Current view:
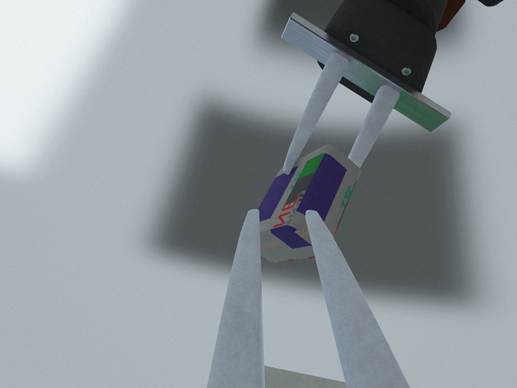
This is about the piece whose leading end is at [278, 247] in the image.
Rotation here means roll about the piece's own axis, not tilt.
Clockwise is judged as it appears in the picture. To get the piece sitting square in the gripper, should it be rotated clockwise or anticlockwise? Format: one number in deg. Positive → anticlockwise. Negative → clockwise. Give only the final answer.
14
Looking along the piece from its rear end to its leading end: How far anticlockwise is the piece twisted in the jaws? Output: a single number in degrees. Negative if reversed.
14
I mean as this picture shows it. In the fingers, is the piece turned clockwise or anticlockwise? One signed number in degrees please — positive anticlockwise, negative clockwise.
-14
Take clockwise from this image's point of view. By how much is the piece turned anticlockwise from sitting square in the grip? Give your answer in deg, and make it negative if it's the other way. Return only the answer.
-14
